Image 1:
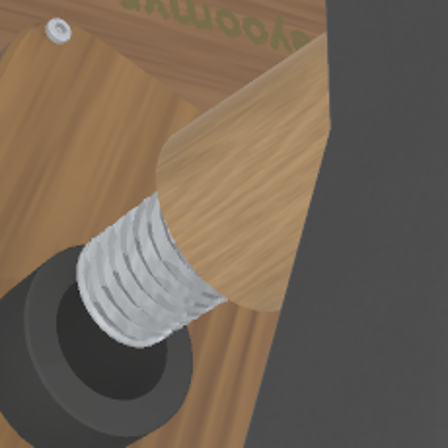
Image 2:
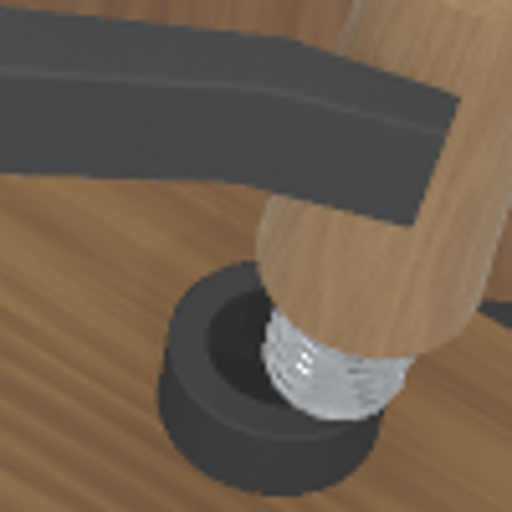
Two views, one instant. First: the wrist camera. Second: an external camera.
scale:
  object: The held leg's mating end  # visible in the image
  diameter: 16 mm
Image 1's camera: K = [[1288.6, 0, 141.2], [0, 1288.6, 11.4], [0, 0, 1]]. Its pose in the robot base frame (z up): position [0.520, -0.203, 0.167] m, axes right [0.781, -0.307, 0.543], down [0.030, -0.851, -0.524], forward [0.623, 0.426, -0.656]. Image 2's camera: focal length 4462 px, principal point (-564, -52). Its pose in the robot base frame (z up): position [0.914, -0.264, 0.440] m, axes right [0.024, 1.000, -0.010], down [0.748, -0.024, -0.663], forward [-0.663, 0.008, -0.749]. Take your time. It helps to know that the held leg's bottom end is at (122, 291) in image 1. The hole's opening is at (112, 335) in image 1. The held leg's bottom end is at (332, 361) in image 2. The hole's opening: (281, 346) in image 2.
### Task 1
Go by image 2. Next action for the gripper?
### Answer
Swing the held leg's back end 4 deg to the left and 6 deg further from the camera, pivoting on its tip. Move the held leg 6 mm to the left and 1 mm further from the camera. Then guide it straight in.
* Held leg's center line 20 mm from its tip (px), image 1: (225, 222)
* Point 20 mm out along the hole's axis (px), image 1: (204, 273)
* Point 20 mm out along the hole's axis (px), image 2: (305, 236)
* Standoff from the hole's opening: 1 mm
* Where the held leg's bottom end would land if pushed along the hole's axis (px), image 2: (331, 366)
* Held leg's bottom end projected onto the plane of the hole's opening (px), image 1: (118, 294)
